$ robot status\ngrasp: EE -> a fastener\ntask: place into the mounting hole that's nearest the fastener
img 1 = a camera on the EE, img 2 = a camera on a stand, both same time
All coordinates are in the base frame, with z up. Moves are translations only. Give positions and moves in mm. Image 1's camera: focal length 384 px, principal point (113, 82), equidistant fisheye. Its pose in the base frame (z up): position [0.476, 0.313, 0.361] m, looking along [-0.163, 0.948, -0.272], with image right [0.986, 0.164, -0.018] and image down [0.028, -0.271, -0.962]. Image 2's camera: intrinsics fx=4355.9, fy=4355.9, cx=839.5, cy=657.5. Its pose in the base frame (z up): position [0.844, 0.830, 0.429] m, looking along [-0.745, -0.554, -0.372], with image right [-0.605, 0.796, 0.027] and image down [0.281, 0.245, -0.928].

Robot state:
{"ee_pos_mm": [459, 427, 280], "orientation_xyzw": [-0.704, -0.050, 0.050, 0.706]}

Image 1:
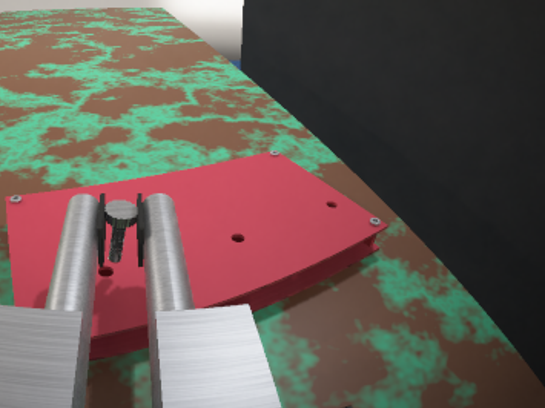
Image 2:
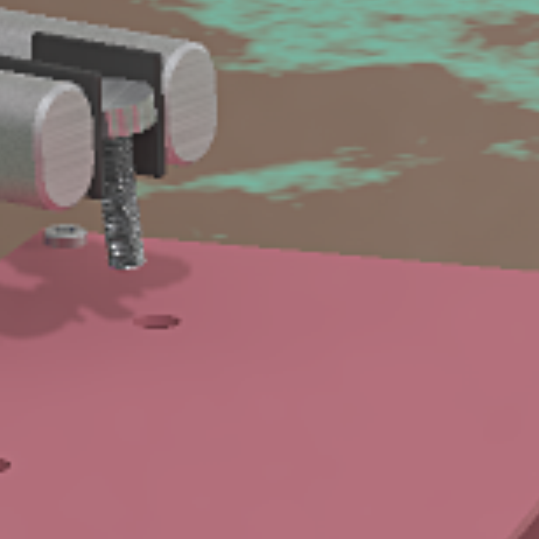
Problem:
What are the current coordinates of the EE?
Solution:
[459, 427, 280]
